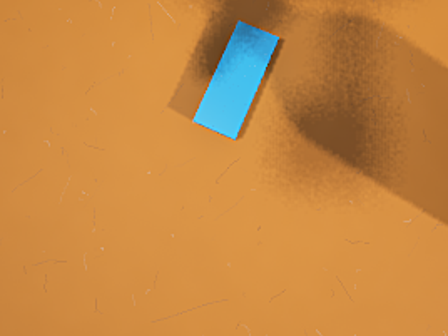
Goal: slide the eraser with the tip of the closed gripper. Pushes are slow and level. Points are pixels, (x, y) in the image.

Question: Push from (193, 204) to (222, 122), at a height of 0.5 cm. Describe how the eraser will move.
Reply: It slides along with almost no turn.
